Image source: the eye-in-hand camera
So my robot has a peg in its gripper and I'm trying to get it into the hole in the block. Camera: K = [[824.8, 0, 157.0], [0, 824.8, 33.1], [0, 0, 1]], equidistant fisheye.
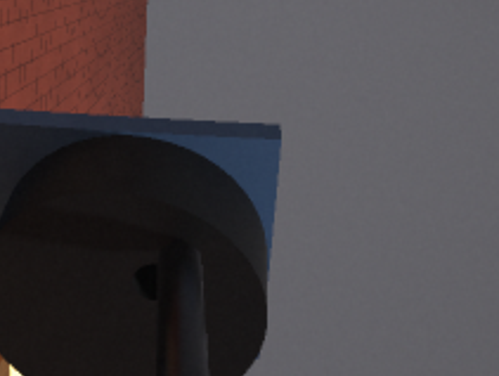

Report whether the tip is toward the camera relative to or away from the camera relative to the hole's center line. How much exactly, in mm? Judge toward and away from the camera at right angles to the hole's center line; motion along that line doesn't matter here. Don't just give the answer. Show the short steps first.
Tip at [178, 245], hole at [155, 282]
Gap along the axis ≈ 0.3 mm
Pushed straight in, it lands at [179, 244]
Its miss has a component of 41.2 px toward the camera
Scale that way ≈ 3.91 px/mm
Offset = 41.2 / 3.91 = 10.5 mm
So: toward, 10.5 mm
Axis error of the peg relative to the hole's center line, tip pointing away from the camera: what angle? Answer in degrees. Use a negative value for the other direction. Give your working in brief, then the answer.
If it were straight, the peg would be seen about 36° from end-on
It's seen about 34° from end-on
Its rear end leans 36 - 34 = 2° toward the camera, so its tip points away from the camera
So: +2
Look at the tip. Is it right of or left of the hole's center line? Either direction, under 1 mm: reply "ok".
right
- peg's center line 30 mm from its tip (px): [181, 344]
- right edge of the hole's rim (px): [179, 286]
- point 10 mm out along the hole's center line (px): [150, 314]
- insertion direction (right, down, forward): [0.10, -0.36, 0.93]
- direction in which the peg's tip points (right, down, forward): [0.01, -0.33, 0.94]
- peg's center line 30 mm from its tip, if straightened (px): [164, 348]
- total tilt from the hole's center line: 6 deg
